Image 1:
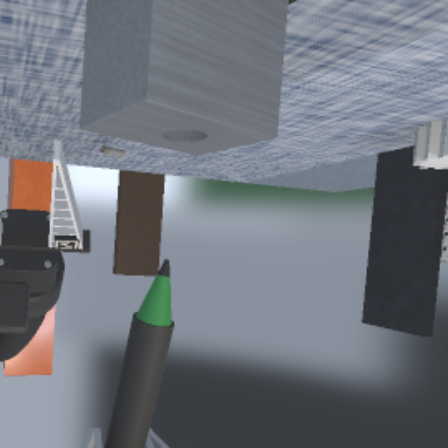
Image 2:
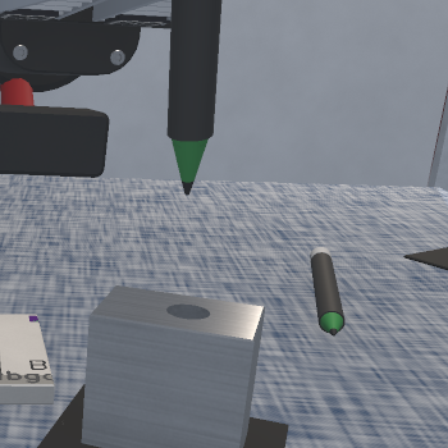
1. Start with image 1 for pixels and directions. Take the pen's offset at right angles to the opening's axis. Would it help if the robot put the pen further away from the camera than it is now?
Yes
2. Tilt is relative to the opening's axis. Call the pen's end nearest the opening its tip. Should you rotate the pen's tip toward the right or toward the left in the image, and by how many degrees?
Toward the left, 8.7°
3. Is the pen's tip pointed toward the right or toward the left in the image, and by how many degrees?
Toward the right, 8.7°
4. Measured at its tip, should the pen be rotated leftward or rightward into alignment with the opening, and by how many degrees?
Leftward, 8.7°
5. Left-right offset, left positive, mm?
2.0 mm
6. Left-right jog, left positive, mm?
-2.0 mm
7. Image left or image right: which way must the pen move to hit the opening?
Image right
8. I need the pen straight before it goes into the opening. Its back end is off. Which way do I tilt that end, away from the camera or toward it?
Toward the camera.
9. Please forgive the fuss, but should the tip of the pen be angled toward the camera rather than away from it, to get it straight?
No
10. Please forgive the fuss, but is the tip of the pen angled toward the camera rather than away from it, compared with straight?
Yes
